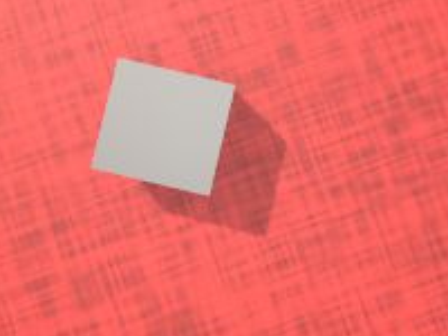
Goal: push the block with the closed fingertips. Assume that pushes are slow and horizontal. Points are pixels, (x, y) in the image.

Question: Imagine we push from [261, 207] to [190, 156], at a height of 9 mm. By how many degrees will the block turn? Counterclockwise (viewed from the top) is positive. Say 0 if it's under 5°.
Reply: -8
